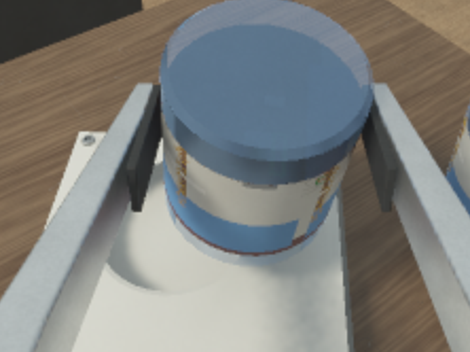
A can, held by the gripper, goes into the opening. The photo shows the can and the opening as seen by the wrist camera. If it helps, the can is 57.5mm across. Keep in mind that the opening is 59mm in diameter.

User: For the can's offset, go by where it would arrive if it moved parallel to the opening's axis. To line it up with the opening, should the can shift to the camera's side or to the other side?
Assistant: the other side
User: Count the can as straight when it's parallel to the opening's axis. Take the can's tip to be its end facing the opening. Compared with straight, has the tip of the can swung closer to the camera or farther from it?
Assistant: farther
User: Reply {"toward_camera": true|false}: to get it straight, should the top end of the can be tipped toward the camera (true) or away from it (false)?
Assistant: {"toward_camera": false}
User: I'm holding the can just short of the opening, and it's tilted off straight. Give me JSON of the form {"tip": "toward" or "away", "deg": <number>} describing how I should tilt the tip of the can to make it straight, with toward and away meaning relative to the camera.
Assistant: {"tip": "toward", "deg": 8}
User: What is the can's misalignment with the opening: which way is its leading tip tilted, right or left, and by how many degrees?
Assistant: Left, 5 degrees
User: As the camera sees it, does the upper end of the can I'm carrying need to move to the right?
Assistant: No
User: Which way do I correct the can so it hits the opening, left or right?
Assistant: left
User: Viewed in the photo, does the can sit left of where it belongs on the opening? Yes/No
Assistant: No
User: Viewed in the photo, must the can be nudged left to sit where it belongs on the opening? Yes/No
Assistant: Yes
